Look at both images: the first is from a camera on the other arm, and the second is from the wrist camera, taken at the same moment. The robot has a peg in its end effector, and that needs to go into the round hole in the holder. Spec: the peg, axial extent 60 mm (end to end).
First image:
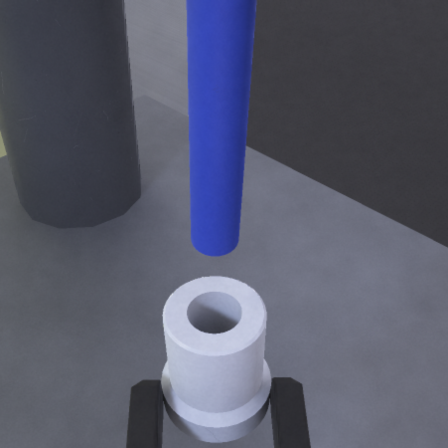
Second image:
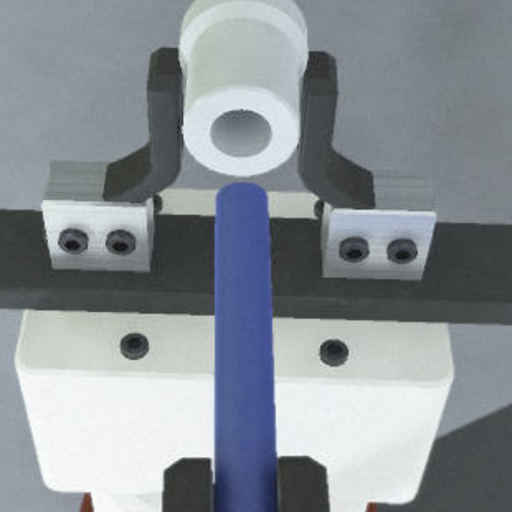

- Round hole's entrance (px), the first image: x=214, y=311
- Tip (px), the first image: x=214, y=237
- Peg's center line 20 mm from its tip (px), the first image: x=218, y=117
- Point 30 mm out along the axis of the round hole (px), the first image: x=210, y=142
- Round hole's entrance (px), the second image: x=241, y=134
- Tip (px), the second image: x=241, y=199
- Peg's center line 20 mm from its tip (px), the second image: x=243, y=337
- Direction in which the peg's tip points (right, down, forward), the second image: [0.00, -0.81, 0.59]
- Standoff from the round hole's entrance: 13.9 mm
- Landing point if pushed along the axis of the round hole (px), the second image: x=243, y=126
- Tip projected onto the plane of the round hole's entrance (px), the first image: x=216, y=305
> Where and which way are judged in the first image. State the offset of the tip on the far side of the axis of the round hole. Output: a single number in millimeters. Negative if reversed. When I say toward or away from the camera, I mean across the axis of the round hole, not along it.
1.3
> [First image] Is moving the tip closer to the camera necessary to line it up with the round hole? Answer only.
Yes
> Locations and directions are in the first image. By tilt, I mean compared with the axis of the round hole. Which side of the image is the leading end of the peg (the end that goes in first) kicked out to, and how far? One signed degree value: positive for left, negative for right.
2°
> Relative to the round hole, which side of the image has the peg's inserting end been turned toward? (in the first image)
Left
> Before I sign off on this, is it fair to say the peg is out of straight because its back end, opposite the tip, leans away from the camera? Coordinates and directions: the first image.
No
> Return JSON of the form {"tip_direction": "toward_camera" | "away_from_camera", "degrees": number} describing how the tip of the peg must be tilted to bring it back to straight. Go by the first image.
{"tip_direction": "toward_camera", "degrees": 7}
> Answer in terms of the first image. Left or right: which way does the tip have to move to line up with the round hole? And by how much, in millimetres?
0.3 mm left
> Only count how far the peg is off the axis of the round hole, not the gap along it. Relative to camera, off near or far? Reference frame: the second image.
Near
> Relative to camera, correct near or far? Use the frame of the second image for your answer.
Far
